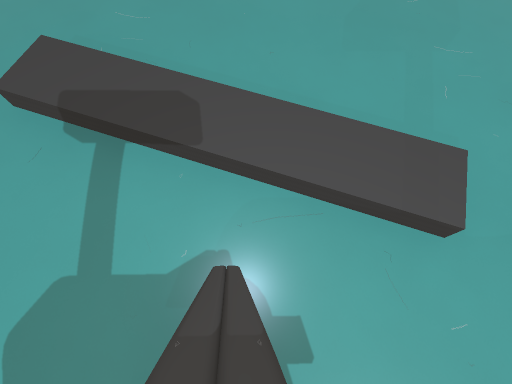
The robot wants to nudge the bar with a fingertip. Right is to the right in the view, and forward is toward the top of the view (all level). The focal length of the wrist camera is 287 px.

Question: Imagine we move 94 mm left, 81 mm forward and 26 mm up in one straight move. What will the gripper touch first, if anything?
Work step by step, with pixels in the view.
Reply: Path of the gripper's tip: (226, 271) to (28, 85)
Height above the table: 10 mm to 36 mm
Nothing is in the way.
Answer: Nothing

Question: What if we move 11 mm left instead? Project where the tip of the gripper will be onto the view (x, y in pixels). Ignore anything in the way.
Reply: (201, 271)

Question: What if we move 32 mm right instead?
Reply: (299, 272)

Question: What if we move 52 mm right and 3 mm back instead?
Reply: (345, 279)
